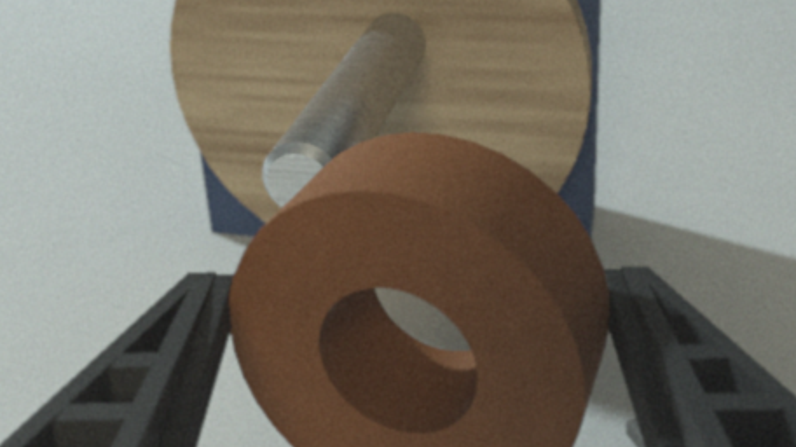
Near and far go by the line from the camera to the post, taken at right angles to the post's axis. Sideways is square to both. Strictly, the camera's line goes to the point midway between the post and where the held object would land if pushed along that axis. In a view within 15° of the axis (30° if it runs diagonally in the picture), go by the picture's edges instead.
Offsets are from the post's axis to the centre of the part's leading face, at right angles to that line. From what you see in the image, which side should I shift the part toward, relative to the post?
The left
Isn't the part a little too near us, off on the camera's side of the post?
Yes
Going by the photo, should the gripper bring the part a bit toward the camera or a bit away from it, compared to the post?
A bit away from the camera, 25.5 mm.
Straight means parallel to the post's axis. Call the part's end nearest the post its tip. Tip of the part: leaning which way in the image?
Right
